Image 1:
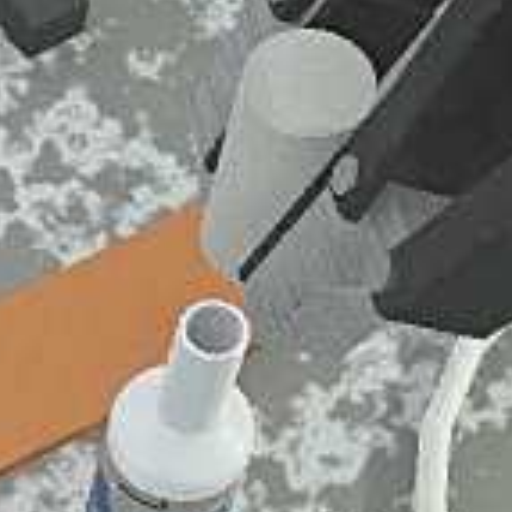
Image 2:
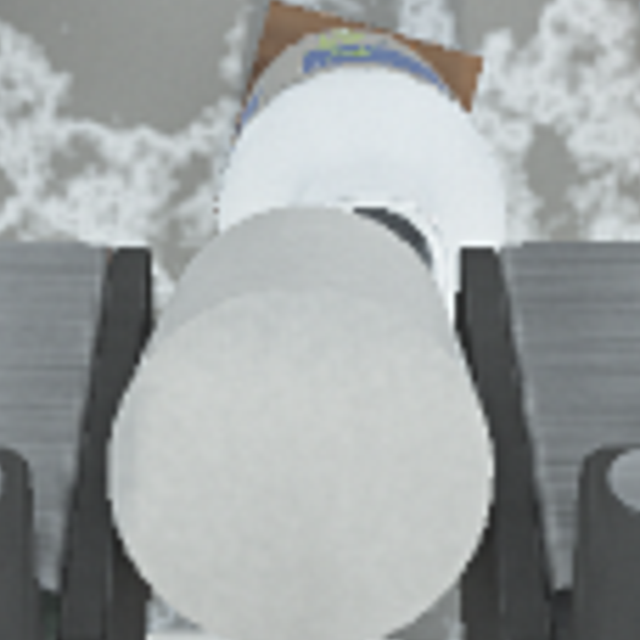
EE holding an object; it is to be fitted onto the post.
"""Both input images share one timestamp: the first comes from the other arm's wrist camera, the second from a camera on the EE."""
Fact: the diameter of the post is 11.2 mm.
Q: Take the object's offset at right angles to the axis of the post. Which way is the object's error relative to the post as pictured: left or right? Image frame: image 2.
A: Left
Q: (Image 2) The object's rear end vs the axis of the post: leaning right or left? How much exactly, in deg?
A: 0°
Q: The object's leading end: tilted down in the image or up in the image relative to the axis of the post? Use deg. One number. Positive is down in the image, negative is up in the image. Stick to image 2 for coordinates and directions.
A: 1
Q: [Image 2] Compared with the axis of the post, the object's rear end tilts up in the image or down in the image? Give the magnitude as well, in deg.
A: 1° up
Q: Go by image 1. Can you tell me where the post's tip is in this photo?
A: (214, 329)
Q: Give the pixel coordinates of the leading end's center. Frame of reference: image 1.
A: (260, 239)
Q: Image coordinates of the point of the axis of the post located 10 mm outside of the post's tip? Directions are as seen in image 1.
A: (229, 282)
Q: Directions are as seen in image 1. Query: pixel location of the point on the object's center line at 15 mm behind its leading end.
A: (286, 156)
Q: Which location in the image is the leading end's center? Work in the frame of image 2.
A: (307, 347)
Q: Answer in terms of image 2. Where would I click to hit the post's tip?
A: (370, 270)
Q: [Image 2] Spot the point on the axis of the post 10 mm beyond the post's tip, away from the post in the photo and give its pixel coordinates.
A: (375, 299)
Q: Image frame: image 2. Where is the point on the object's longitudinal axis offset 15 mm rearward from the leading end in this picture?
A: (303, 410)
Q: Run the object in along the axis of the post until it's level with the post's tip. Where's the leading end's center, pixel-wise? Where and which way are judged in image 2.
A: (308, 270)
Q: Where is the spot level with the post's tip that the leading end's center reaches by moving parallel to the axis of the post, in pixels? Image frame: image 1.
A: (221, 353)
